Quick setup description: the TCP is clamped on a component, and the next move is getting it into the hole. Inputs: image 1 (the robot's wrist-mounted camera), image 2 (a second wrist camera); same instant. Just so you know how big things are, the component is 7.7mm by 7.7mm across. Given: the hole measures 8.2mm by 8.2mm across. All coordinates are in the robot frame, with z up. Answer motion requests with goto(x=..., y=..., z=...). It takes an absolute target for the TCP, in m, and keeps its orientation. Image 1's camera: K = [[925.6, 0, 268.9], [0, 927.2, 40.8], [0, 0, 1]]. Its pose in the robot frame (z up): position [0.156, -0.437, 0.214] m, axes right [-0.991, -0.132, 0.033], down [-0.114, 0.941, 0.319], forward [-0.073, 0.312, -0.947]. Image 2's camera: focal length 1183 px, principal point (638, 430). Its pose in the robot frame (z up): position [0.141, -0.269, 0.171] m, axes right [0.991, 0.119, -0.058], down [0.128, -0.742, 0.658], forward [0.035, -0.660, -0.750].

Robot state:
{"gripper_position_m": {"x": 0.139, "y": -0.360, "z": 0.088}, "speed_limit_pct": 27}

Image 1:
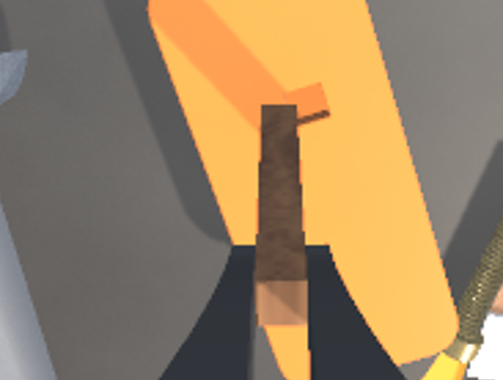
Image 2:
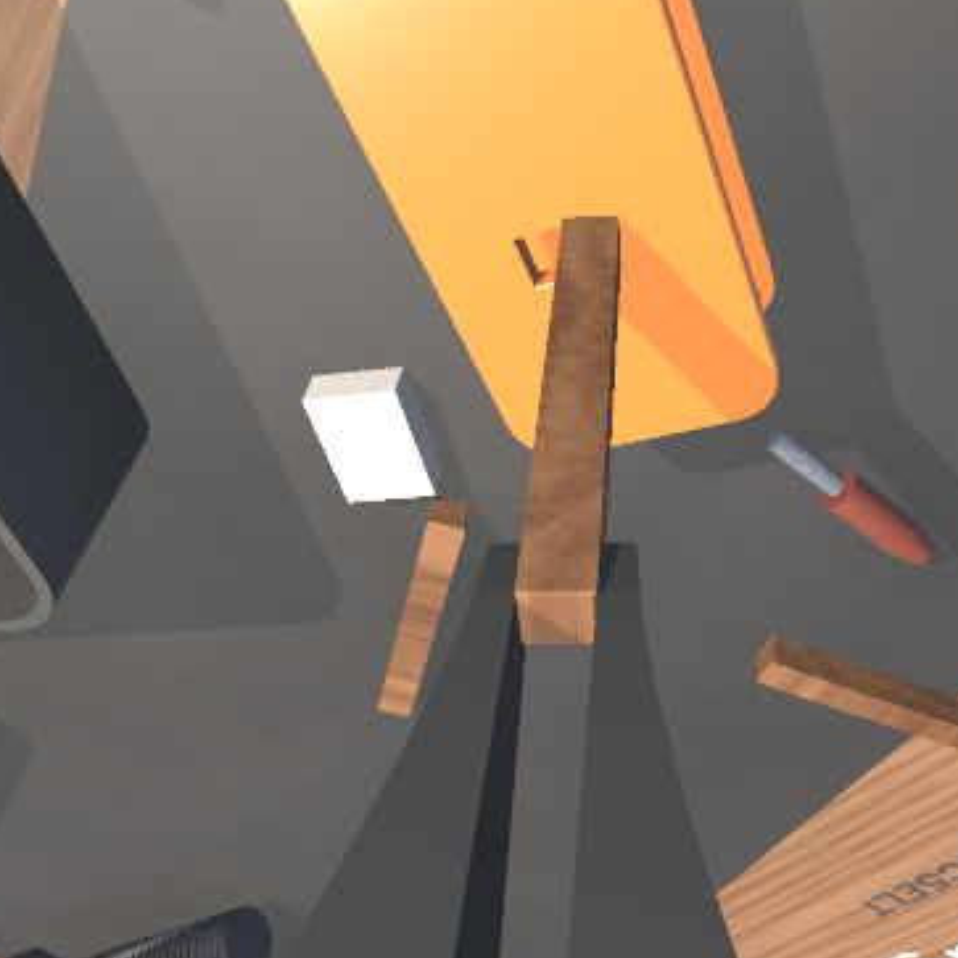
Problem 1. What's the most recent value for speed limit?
27%
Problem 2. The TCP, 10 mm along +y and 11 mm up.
goto(x=0.139, y=-0.350, z=0.099)
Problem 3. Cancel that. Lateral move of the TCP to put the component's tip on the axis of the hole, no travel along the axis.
goto(x=0.134, y=-0.364, z=0.088)
